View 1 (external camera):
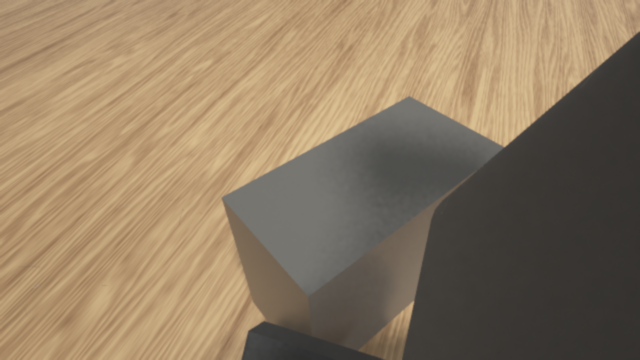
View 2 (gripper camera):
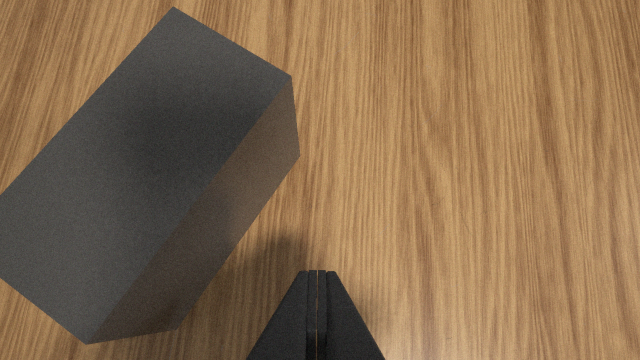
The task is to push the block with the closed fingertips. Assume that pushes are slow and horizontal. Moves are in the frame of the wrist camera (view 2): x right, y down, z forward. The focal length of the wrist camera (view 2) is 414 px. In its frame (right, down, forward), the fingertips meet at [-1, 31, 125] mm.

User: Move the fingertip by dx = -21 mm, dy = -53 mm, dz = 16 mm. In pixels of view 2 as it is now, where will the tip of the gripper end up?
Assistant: [255, 116]

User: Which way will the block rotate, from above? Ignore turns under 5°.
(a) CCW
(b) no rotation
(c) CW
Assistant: a

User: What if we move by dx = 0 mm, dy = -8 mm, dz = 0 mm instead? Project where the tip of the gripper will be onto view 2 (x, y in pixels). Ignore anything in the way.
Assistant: [317, 257]

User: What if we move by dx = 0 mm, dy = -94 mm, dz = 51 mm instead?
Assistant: [318, 32]
